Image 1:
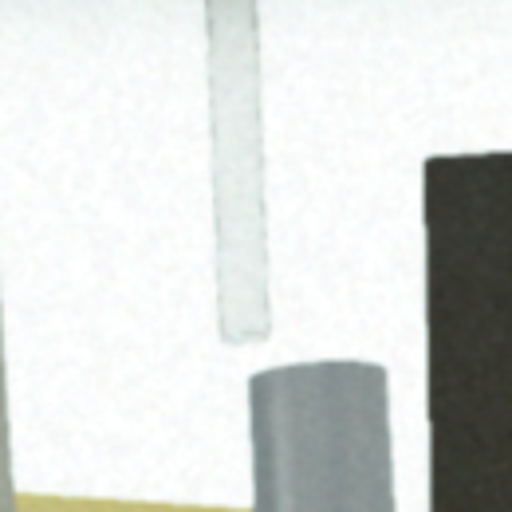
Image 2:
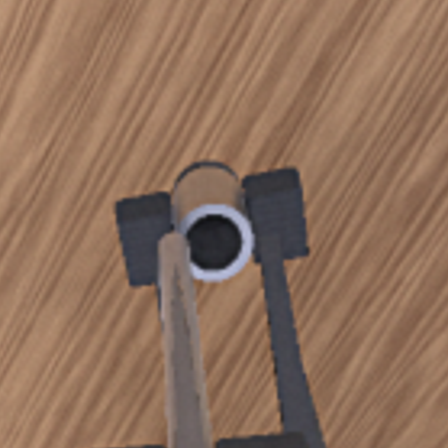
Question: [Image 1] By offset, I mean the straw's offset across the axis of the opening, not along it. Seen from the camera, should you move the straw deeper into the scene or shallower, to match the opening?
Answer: Shallower

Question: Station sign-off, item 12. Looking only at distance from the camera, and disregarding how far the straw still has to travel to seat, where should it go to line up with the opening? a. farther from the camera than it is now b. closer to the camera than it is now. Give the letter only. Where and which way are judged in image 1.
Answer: b

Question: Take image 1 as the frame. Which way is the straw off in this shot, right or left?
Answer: It's off to the left.

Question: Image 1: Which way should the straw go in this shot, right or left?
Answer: It should go right.

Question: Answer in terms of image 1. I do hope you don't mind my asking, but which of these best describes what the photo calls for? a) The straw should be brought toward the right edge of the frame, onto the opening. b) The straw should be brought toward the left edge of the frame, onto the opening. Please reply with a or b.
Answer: a
